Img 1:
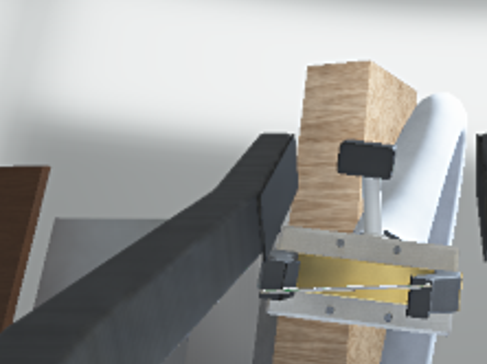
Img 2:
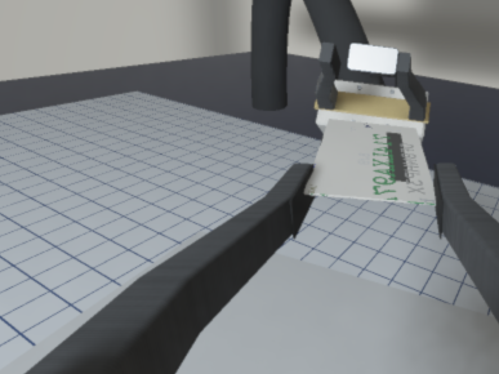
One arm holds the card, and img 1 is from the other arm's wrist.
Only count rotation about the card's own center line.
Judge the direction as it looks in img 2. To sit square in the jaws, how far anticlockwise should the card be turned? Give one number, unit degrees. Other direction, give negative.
8

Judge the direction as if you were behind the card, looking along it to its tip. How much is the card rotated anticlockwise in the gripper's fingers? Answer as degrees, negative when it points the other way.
-8

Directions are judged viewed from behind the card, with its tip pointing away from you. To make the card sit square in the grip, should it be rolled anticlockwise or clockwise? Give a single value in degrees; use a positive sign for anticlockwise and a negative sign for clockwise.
8

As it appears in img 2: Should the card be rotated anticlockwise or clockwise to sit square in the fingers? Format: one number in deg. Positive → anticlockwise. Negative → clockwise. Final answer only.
8

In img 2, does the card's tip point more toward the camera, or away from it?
away
